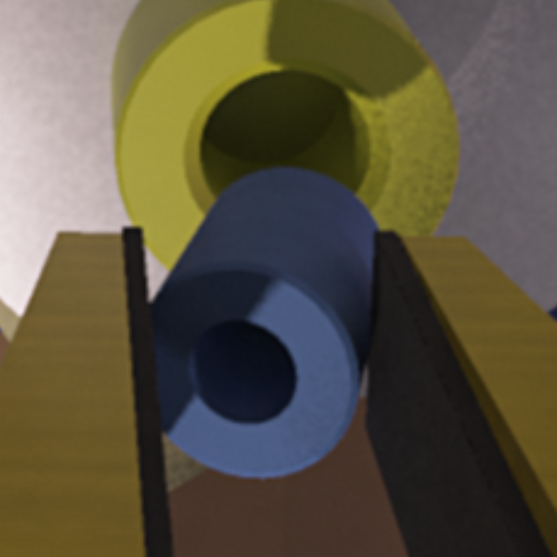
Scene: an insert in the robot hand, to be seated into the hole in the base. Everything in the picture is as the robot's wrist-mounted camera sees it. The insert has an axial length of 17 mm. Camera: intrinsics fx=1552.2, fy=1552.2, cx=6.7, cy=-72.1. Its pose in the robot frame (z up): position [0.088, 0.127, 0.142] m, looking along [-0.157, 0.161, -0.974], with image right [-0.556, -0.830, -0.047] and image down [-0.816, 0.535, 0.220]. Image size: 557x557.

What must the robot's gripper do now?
Swing the insert's back end 13° right and 10° farther from the camera, pivoting on its leading end. Move the insert 1.7 mm right. Then guide it straight in.
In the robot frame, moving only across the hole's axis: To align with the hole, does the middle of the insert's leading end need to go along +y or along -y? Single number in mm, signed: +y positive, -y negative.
-1.8
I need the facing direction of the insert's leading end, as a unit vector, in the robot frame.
[-0.21, -0.19, -0.96]
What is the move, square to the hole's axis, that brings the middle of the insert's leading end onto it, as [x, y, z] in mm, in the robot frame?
[-0.1, -1.8, 0.0]
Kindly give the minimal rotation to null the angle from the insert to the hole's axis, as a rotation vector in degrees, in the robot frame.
[11, -12, 0]
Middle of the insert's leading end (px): (291, 259)
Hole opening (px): (286, 157)
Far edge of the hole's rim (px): (312, 233)
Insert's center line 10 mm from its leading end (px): (264, 322)
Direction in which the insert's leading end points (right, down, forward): [0.32, -0.13, 0.94]
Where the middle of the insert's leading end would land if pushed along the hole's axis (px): (263, 168)
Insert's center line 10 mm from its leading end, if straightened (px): (316, 339)
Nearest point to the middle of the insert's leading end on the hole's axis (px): (318, 246)
